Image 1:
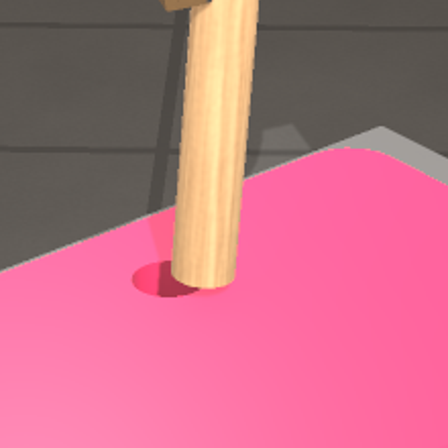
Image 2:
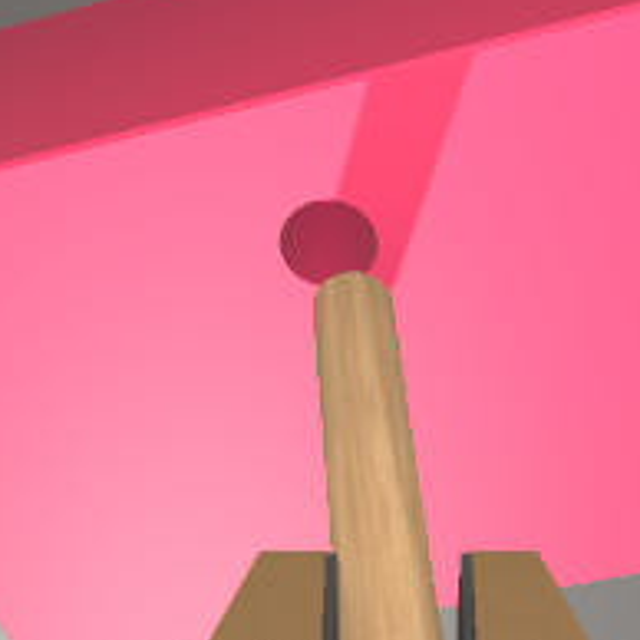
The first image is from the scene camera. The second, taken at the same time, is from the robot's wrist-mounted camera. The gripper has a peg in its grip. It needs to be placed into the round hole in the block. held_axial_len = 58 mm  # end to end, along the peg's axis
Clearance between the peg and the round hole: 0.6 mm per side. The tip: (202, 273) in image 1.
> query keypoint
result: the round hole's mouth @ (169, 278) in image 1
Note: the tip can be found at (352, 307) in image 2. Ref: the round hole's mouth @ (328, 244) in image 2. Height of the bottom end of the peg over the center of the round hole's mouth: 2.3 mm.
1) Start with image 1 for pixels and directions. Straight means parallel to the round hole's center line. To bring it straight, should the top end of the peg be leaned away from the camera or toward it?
Lean it 2 degrees toward the camera.
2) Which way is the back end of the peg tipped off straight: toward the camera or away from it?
The back end is tipped away from the camera.
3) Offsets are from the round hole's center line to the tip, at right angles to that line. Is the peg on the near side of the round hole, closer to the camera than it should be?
Yes
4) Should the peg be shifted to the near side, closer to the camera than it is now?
No
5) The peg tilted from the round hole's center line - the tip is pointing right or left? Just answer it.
left
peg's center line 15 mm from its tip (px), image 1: (213, 141)
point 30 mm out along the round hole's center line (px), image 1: (164, 15)
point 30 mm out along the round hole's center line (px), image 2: (313, 490)
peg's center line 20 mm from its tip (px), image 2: (370, 467)
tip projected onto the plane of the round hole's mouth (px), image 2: (353, 291)
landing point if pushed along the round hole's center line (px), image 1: (203, 293)
